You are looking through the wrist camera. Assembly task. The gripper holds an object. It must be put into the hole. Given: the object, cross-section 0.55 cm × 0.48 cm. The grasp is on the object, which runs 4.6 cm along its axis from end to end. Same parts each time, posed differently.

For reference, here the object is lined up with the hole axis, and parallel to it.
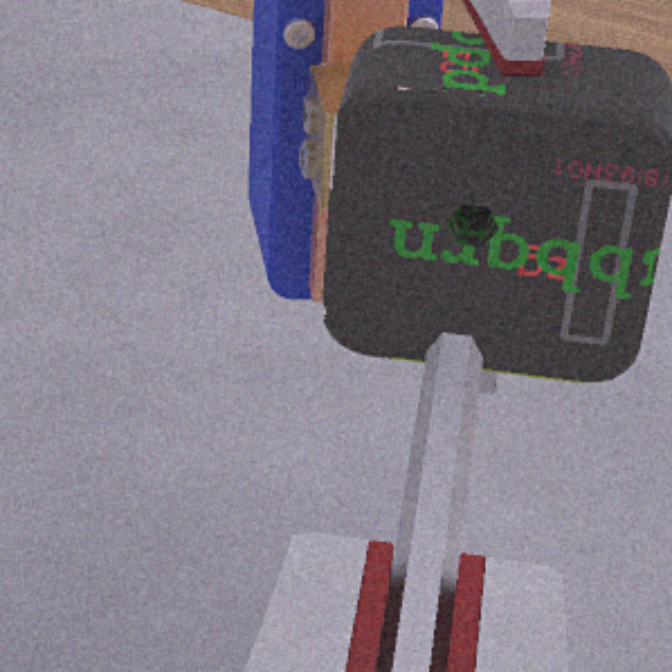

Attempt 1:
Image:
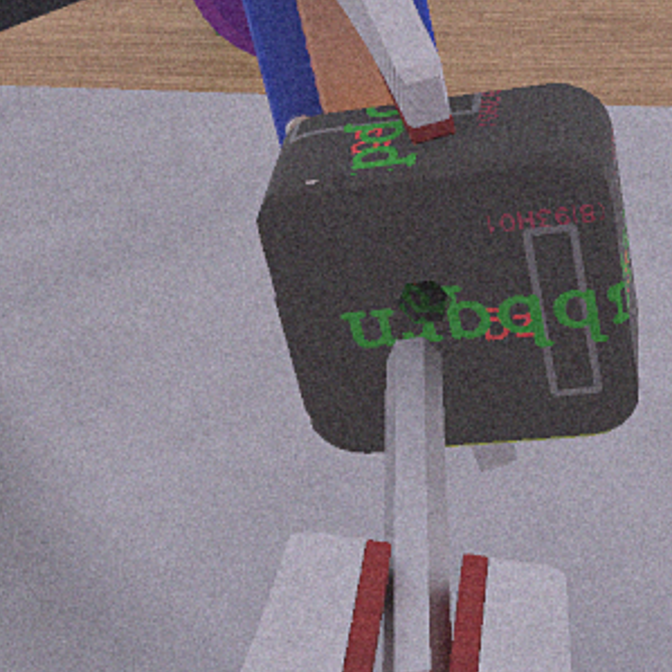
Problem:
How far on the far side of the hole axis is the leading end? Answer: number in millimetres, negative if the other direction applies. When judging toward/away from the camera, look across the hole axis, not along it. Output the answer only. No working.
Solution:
-1.3
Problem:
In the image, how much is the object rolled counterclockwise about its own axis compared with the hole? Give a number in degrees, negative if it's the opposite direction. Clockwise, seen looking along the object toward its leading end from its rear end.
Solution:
0
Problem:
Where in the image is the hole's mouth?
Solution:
(424, 302)

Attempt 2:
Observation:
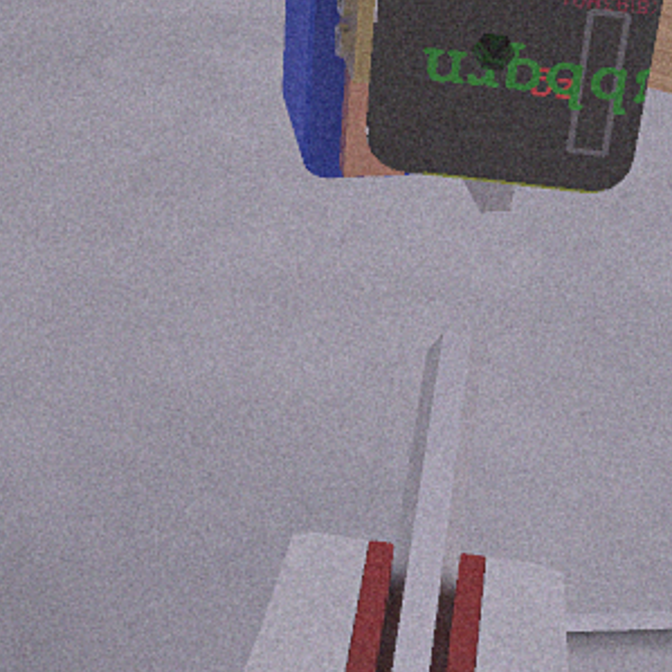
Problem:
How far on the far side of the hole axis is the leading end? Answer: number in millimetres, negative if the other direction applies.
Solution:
-0.1
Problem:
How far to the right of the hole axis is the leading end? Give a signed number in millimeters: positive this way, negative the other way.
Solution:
0.2
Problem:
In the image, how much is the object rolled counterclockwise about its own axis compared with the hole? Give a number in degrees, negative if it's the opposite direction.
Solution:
0
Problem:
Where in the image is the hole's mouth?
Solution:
(493, 52)

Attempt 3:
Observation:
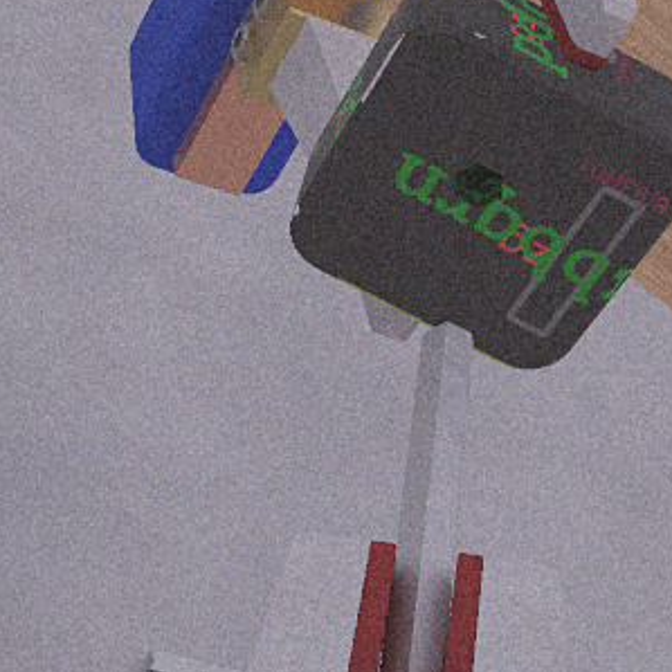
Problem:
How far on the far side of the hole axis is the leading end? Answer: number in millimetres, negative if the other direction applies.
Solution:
1.7
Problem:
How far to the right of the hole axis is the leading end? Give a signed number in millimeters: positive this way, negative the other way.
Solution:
-0.8
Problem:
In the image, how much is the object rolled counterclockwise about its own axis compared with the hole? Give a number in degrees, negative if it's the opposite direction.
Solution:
1
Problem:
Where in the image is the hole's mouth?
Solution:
(478, 186)

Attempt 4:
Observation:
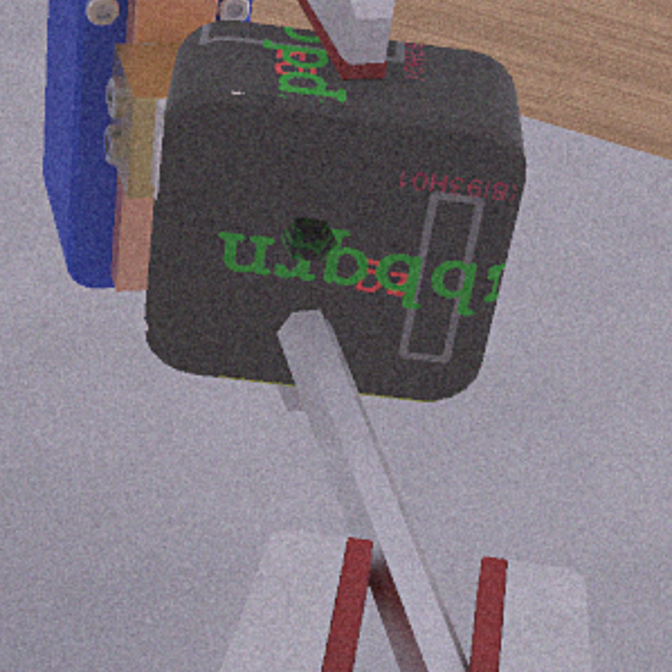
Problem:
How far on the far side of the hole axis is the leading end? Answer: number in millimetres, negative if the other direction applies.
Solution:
2.1
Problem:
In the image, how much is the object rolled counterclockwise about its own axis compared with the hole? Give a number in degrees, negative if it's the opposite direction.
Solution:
5
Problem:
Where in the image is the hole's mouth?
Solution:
(308, 239)

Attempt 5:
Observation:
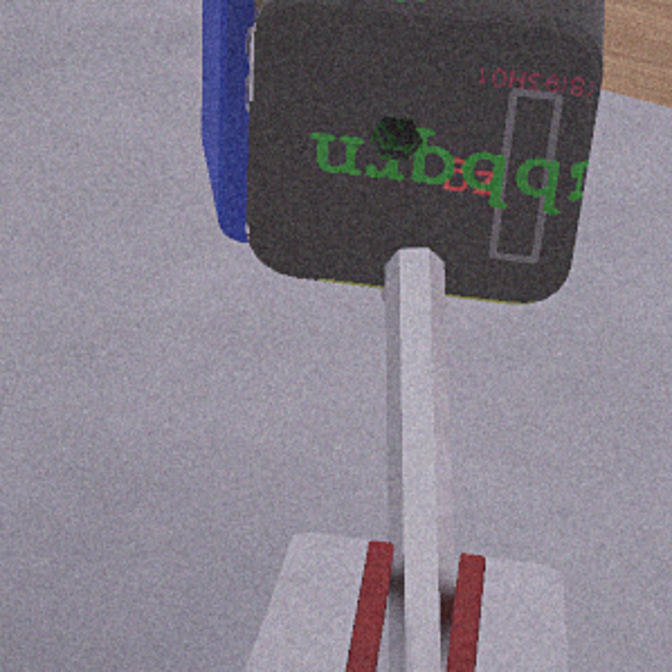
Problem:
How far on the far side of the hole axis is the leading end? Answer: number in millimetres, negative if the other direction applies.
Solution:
-1.9
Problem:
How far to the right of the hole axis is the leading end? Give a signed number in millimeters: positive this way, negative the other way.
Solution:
4.3
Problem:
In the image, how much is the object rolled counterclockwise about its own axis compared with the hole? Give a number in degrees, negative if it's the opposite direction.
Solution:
5
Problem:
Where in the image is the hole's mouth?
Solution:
(396, 139)

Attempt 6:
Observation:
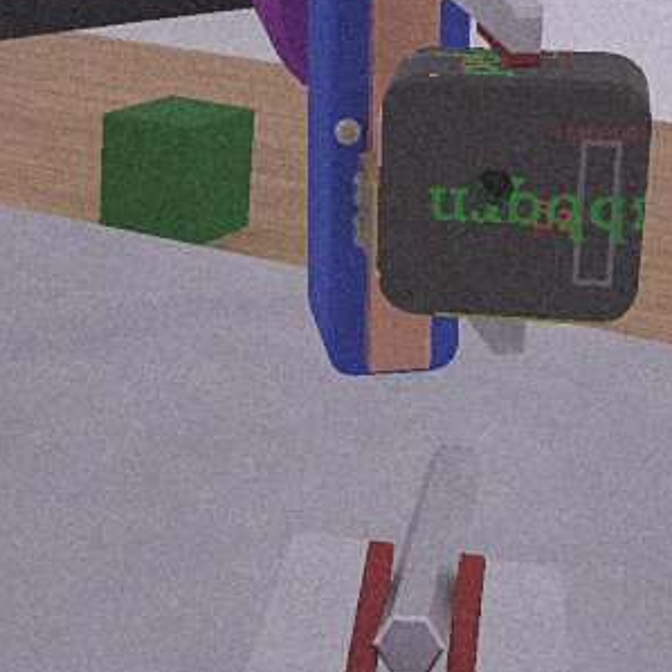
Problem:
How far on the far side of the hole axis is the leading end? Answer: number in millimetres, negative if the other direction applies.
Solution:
5.3
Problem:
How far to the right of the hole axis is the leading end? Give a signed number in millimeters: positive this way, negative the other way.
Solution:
0.9
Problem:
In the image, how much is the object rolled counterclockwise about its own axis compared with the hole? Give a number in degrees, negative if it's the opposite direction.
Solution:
2
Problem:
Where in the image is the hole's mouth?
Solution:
(494, 188)

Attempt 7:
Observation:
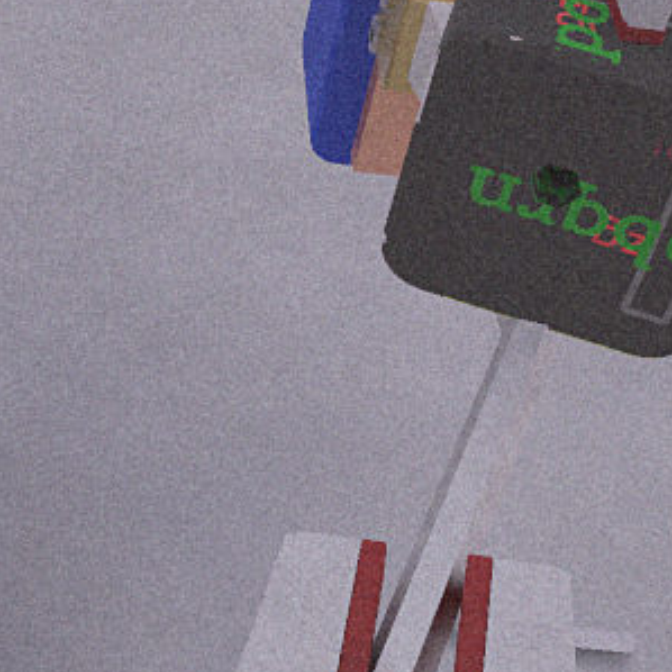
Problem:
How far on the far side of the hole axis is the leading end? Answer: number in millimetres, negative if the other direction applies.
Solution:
1.9
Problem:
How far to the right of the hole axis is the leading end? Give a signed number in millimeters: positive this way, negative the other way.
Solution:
0.9
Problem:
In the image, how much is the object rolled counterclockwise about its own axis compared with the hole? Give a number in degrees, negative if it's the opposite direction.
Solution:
10
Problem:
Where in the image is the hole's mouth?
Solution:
(555, 187)
